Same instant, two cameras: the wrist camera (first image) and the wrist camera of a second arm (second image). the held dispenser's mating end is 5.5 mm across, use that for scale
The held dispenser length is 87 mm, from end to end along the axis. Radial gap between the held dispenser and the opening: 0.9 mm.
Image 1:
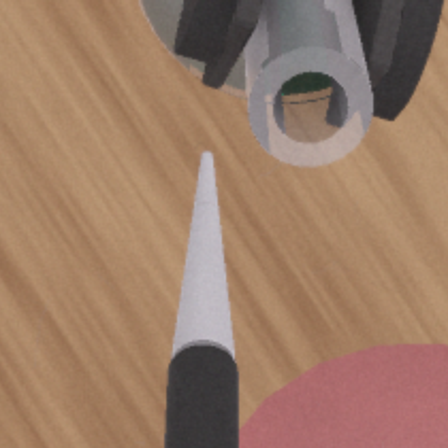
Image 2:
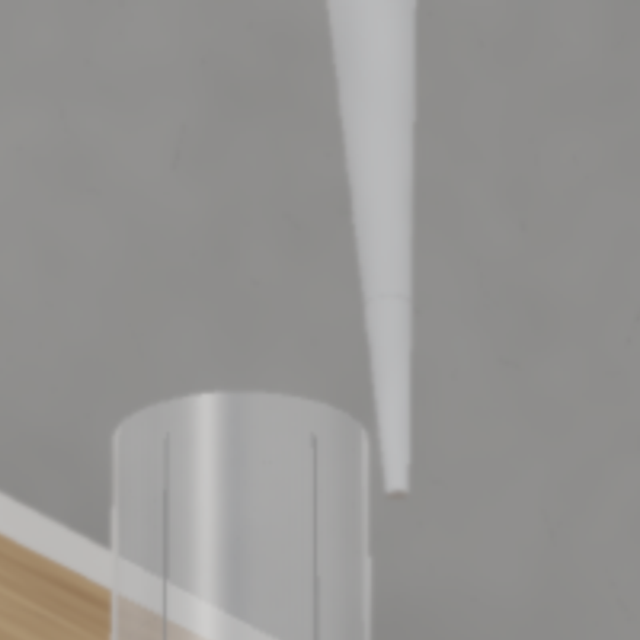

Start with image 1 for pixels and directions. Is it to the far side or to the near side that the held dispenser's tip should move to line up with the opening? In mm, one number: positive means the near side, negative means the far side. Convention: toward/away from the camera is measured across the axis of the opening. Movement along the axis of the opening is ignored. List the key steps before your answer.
Image 1: leading end at (207,156), opening at (310,108)
Image 2: leading end at (397,495), opening at (240,441)
Let g be the gap along the axis, d the offset away from image 1's camera, and s the offset to the right in image 1
s ≈ -10.5 mm
In image 1 it looks 3.0 mm out along the axis: 0.36 g + 0.93 d + 0.08 s = 3.0
In image 2 it looks -2.7 mm out along the axis: 0.93 g - 0.34 d + 0.15 s = -2.7
Solving: g = 0.3 mm, d = 4.0 mm
So: 4.0

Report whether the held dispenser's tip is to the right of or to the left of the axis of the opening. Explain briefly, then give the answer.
Leading end at (207,156), opening at (310,108)
Gap along the axis ≈ 0.2 mm
Pushed straight in, it lands at (207,155)
Its miss has a component of 106.6 px left
Scale that way ≈ 10.13 px/mm
Offset = 106.6 / 10.13 = 10.5 mm
So: left

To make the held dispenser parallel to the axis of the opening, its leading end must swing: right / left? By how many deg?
left, 1 deg

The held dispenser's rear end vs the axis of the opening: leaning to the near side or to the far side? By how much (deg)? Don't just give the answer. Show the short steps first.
If it were straight, the held dispenser would be seen about 22° from end-on
It's seen about 29° from end-on
Its rear end leans 29 - 22 = 7° to the far side, so its leading end points to the near side
So: far side, 7 deg

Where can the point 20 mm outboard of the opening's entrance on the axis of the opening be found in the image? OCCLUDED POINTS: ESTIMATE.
(322,189)

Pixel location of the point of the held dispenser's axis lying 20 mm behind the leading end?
(205,263)

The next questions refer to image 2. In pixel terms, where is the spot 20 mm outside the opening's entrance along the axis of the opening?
(240,69)

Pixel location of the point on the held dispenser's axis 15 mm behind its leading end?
(384,243)

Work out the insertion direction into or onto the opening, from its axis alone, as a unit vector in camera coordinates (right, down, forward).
[0.00, 0.97, -0.24]

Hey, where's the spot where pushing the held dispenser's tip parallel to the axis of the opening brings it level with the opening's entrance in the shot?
(397,498)

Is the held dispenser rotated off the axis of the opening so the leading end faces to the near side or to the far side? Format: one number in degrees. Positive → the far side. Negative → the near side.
-6

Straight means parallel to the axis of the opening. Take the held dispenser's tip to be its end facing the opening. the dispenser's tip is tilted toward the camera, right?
yes
